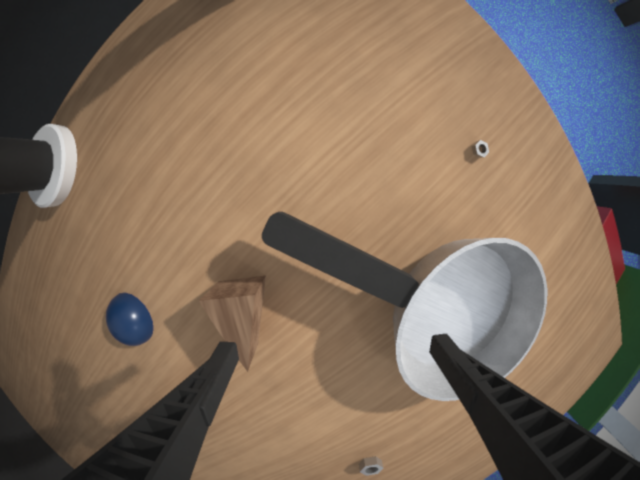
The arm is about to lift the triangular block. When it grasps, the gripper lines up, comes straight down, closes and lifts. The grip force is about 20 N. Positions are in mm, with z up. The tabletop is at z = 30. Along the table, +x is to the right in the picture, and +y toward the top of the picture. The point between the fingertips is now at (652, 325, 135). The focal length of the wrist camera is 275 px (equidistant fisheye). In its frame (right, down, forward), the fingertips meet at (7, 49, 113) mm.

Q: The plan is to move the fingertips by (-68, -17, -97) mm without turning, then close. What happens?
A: It's held firmly, and lifts cleanly.

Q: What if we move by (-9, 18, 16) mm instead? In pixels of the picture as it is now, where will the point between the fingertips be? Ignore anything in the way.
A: (314, 335)

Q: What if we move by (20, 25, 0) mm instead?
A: (386, 298)

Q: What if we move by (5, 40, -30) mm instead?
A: (343, 248)

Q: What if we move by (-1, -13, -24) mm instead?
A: (330, 347)
